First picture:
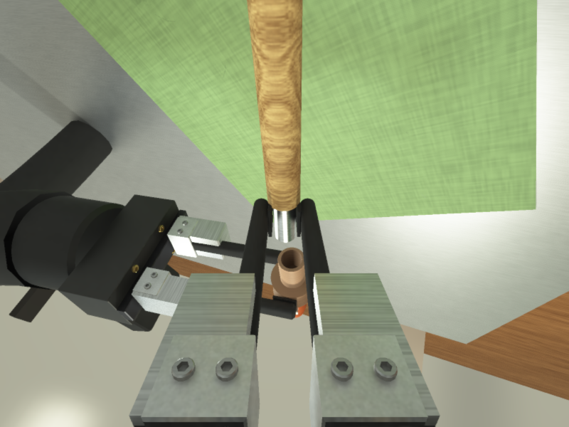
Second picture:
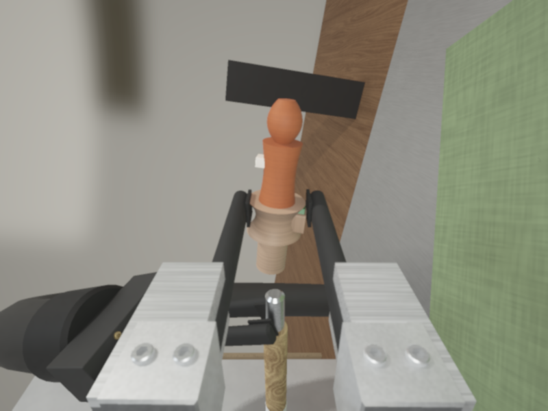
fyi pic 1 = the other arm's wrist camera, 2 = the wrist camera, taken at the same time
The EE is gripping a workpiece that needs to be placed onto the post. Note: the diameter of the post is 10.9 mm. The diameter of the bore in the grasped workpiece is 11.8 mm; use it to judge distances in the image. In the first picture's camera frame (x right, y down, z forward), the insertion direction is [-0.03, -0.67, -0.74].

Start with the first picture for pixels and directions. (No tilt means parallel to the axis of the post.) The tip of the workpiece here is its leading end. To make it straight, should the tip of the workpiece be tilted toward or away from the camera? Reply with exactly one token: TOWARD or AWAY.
AWAY
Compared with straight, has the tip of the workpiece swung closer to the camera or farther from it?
closer
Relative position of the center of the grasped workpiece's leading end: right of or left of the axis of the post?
right
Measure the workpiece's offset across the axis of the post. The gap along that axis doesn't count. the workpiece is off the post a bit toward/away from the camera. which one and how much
toward, 3.1 mm
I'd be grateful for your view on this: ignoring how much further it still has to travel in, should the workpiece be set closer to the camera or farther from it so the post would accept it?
farther
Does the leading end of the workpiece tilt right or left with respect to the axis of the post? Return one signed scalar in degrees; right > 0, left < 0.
-1.4
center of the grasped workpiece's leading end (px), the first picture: (291, 259)
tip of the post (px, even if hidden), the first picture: (285, 235)
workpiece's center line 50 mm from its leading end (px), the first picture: (294, 293)
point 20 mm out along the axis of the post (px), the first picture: (286, 257)
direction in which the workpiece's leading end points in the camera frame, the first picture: [-0.05, -0.60, -0.80]
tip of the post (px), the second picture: (274, 293)
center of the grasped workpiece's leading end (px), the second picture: (270, 265)
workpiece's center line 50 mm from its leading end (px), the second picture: (279, 179)
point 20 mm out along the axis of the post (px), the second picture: (274, 265)
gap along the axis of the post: 17.1 mm
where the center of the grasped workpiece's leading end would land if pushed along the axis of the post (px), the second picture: (270, 289)
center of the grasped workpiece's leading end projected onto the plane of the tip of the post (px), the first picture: (291, 240)
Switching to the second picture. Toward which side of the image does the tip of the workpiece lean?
Left
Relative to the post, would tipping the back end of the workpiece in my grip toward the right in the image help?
No
